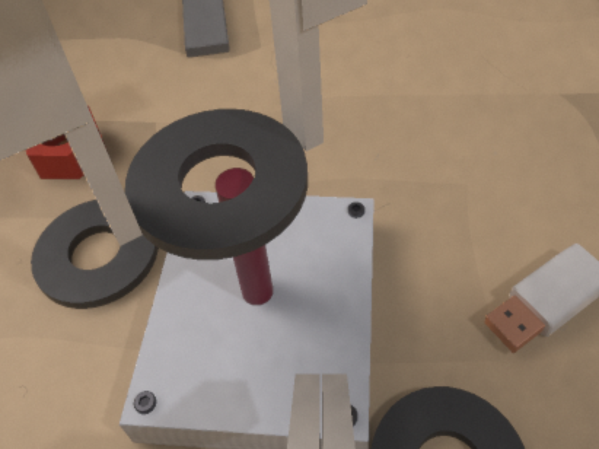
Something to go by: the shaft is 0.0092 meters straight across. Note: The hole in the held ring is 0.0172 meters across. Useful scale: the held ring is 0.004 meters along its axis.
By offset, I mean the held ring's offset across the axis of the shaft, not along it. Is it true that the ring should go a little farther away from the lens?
Yes
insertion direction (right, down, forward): [0.03, 0.68, 0.74]
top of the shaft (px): (234, 182)
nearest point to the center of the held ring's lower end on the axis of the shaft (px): (233, 178)
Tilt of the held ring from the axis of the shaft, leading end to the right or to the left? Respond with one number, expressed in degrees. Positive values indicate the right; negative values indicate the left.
0
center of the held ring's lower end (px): (219, 184)
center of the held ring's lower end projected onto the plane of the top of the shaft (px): (220, 189)
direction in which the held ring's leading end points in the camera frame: [0.03, 0.68, 0.73]
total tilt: 0°
